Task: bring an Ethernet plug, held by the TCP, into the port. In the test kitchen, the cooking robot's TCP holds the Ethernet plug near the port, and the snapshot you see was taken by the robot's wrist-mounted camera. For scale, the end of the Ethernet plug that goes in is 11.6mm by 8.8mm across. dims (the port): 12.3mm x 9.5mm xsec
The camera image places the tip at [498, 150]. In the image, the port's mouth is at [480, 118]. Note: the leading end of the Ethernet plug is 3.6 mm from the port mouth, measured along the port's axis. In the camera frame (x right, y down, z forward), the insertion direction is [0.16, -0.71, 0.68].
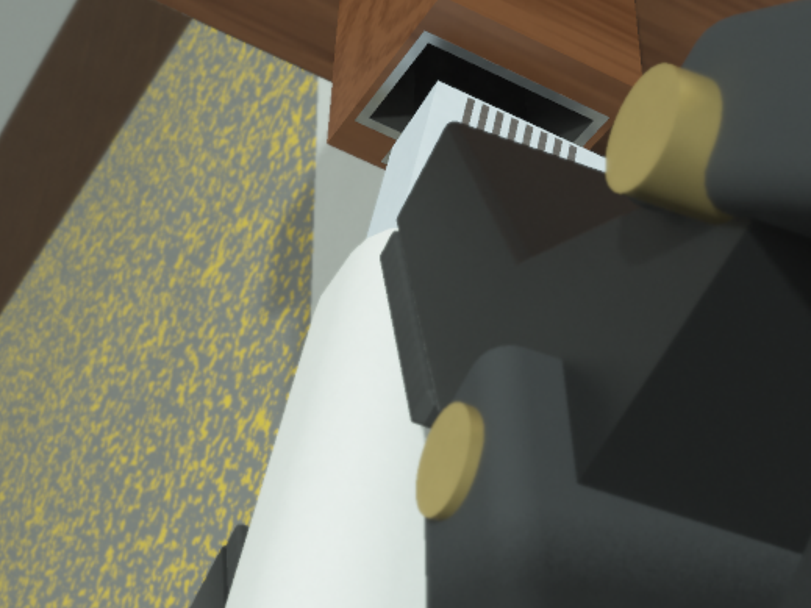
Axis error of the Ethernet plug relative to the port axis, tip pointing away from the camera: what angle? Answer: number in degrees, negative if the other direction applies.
-1
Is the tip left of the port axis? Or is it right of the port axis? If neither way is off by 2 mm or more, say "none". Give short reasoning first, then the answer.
Tip at [498, 150], port at [480, 118]
Gap along the axis ≈ 3.6 mm
Pushed straight in, it lands at [497, 114]
Its miss has a component of 17.8 px right
Scale that way ≈ 15.89 px/mm
Offset = 17.8 / 15.89 = 1.1 mm
Answer: none
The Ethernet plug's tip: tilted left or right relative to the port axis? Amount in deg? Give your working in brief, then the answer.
Tip at [498, 150]
30 mm back along its center line: [411, 531]
If it were straight, that would be at [502, 535]
The difference has a component of 91.3 px left
At about 19.74 px/mm, that's 91.3 / 19.74 = 4.6 mm
Its back end leans asin(4.6 / 30) = 9° that way, so its tip points right
Answer: 9 deg right
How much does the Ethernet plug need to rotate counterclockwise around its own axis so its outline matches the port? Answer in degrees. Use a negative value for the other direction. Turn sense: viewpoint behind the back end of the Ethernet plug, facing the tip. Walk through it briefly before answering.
Across its tip, its midline runs from [415, 112] to [580, 188]
Matched to the port, that would run from [419, 106] to [575, 194]
So it's rolled about 6° counterclockwise
Answer: -6
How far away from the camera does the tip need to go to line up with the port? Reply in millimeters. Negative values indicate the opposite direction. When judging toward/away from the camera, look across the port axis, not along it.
0.4
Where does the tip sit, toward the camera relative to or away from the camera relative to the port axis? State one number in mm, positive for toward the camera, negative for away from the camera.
0.4
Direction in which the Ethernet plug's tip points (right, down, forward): [0.31, -0.71, 0.63]
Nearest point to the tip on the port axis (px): [480, 155]
